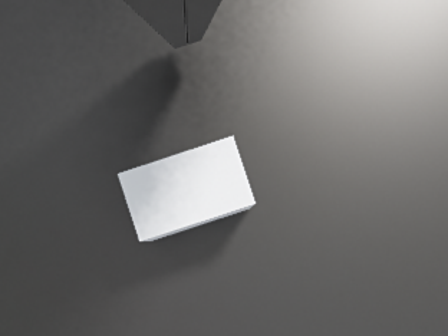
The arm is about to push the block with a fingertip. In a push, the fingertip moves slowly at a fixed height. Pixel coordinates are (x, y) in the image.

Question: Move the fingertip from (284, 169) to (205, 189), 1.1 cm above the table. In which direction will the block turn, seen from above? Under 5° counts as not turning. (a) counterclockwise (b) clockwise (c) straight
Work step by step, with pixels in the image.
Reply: In the image, it goes mostly left.
The center of mass is at (188, 192).
The push's line passes through the center of mass.
Pushing left, through the center of mass, slides it with almost no turn.
Answer: c
